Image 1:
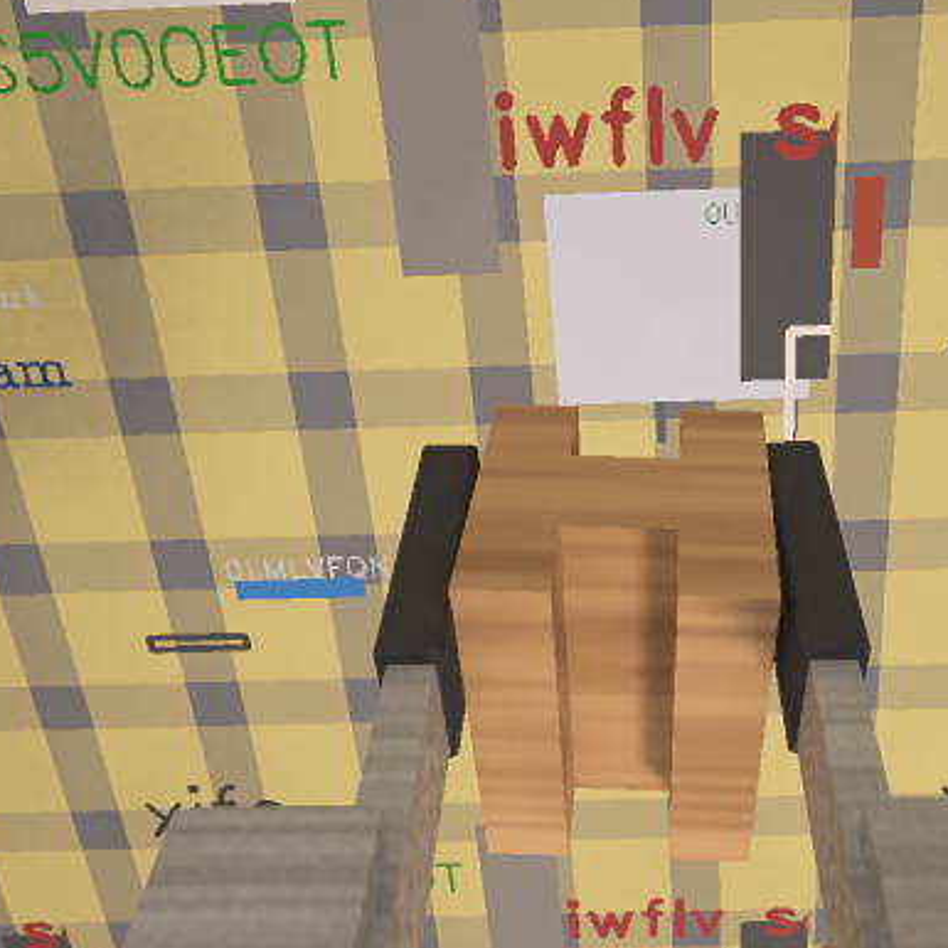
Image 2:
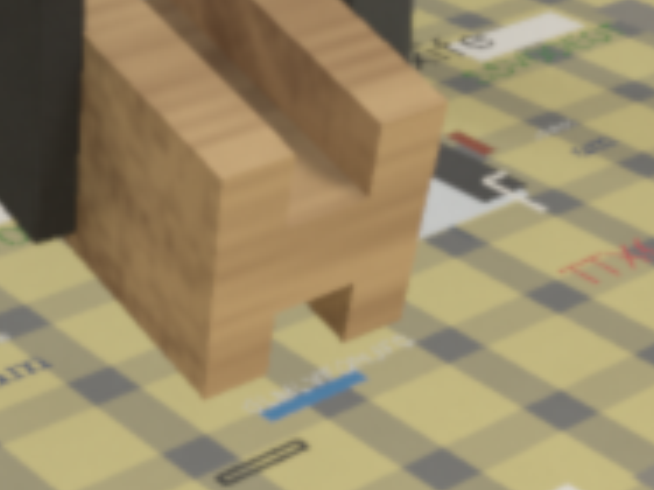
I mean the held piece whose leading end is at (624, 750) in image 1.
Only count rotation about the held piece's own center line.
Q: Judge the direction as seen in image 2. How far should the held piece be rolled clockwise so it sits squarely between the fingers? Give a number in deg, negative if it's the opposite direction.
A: 3
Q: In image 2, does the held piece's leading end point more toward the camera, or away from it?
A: toward
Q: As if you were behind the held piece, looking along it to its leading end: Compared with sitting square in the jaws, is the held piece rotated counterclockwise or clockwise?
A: clockwise
